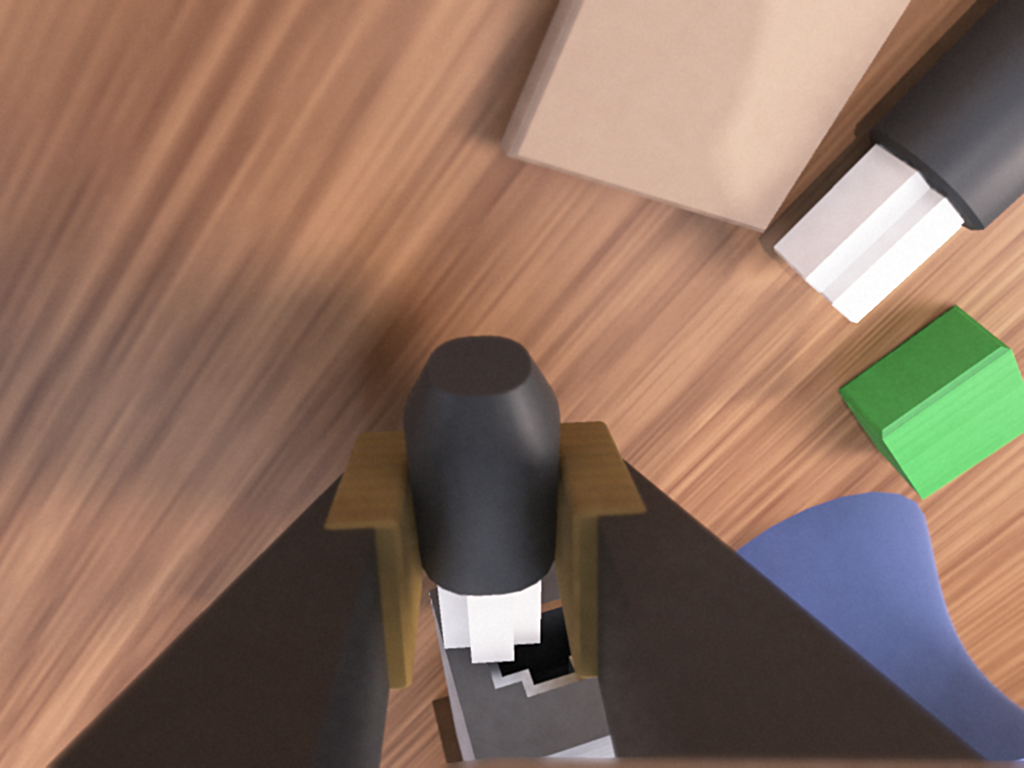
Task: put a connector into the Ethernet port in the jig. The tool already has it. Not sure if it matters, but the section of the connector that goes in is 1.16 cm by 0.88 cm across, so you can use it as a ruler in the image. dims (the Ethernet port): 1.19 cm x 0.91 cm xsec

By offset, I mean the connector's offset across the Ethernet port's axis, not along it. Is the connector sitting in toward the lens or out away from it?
out

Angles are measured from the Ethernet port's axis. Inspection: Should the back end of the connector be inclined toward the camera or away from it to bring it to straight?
The back end should be inclined 3° toward the camera.

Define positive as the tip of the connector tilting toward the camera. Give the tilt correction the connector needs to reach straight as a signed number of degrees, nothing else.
-3

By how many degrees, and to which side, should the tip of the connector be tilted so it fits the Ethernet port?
2° to the right

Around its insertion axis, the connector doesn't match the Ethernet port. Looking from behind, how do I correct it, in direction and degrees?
Counter-clockwise by 14°

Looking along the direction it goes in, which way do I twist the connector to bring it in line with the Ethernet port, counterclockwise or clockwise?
Twist it 14° counterclockwise.

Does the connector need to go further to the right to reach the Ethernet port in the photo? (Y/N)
Y

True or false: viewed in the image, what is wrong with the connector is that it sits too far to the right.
False

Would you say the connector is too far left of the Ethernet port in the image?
Yes
